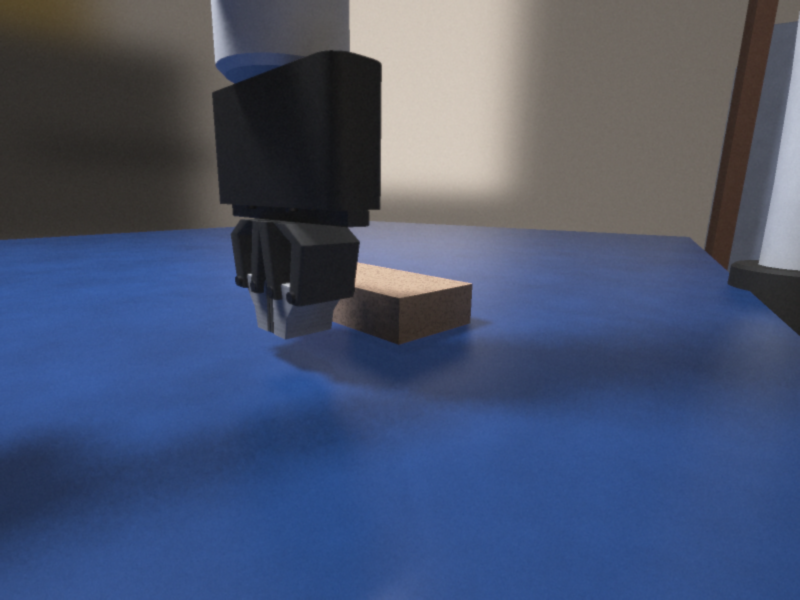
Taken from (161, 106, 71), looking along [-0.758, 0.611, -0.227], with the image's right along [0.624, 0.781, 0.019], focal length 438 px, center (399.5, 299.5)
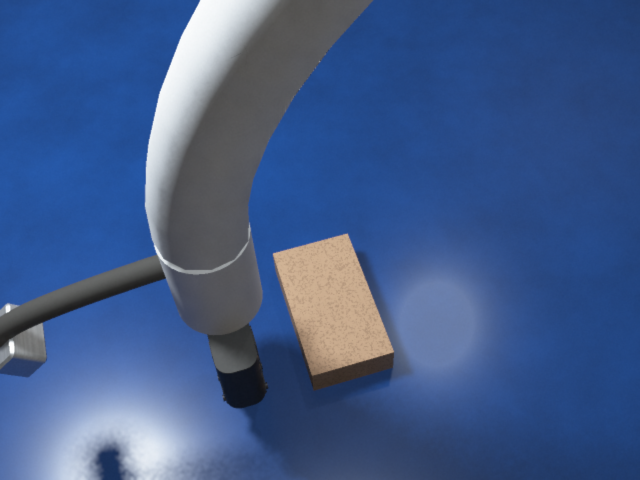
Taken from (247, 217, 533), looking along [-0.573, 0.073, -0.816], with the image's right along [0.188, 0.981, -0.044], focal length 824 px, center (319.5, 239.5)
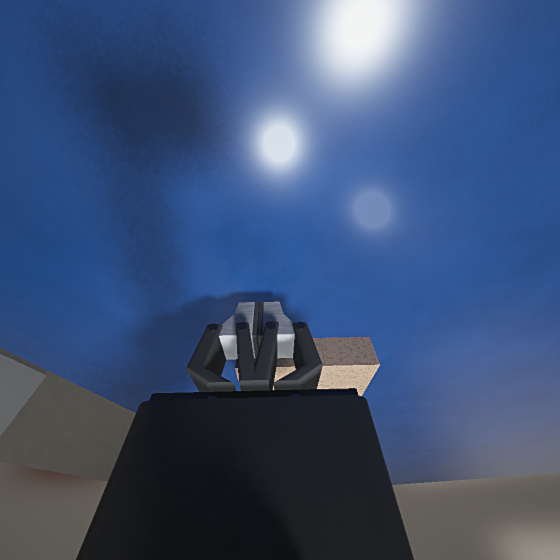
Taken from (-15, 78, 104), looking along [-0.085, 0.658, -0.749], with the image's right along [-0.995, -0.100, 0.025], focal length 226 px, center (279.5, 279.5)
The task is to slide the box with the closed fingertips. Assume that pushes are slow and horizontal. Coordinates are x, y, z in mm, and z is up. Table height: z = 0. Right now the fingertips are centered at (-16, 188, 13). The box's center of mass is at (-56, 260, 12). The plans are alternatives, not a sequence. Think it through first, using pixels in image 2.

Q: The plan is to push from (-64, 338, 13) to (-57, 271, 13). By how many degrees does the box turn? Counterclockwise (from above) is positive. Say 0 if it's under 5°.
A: Center of mass: (331, 309)
Path: (432, 279) to (345, 303)
The line of the push goes through the center of mass.
That leaves almost no lever to turn it.
Answer: 0

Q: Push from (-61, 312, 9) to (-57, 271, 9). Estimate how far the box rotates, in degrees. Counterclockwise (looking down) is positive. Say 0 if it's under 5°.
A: Center of mass: (331, 309)
Path: (399, 293) to (346, 307)
Looking along the push, its line passes 1 mm left of the center of mass.
That leaves almost no lever to turn it.
Answer: 0

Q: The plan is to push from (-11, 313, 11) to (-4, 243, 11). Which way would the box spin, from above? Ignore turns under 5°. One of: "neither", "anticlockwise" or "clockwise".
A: Center of mass: (331, 309)
Path: (417, 349) to (322, 377)
Looking along the push, its line passes 50 mm left of the center of mass.
Pushing on the left turns it clockwise.
Answer: clockwise

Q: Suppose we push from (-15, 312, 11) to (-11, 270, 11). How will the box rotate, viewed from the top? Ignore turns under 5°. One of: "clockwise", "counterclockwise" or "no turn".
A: Center of mass: (331, 309)
Path: (414, 344) to (357, 361)
Looking along the push, its line passes 46 mm left of the center of mass.
Pushing on the left turns it clockwise.
Answer: clockwise
